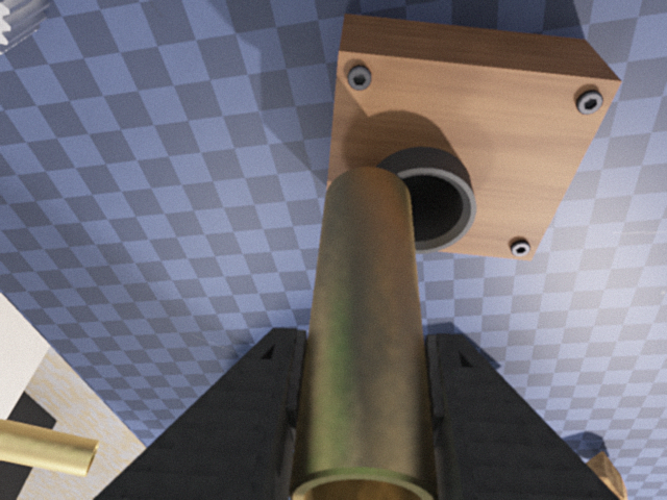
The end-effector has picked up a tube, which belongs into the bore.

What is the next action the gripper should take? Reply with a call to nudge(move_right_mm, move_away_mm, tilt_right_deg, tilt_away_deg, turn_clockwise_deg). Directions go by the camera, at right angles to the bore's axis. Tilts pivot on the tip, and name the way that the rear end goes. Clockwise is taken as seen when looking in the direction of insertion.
nudge(13.9, 4.9, 0, 0, 0)
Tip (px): (367, 203)
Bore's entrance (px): (420, 214)
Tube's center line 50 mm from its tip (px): (365, 362)
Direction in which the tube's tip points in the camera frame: [0.06, -0.67, 0.74]
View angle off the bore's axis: 39°
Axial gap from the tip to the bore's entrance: 0.3 mm
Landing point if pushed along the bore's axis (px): (367, 202)
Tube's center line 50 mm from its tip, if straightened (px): (363, 363)
